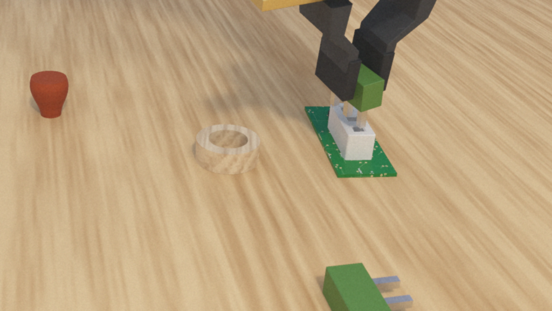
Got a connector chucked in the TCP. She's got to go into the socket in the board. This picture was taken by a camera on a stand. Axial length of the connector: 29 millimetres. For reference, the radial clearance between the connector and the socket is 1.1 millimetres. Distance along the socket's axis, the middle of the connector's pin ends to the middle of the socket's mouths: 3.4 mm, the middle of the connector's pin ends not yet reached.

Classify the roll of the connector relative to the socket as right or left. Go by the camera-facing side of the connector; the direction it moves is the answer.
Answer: Right
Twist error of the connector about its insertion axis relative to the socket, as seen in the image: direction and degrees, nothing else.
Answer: counterclockwise 21.2°
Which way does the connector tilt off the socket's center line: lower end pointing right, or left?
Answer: Right
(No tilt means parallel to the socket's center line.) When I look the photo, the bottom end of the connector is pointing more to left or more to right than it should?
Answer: right
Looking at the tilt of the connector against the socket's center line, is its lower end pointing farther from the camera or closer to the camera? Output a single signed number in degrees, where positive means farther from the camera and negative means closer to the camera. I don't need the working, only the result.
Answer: 7.7
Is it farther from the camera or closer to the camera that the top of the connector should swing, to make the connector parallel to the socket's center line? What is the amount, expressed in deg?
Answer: Farther, 7.7°
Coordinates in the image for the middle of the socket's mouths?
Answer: (352, 118)
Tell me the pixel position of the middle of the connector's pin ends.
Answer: (347, 114)
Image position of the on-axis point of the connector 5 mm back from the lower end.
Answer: (348, 106)
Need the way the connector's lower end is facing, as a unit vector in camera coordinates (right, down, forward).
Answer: [-0.03, 0.81, 0.59]
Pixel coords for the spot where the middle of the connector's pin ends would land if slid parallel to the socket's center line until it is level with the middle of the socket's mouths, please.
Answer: (346, 120)
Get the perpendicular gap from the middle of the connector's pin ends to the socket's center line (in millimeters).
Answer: 4.7 mm
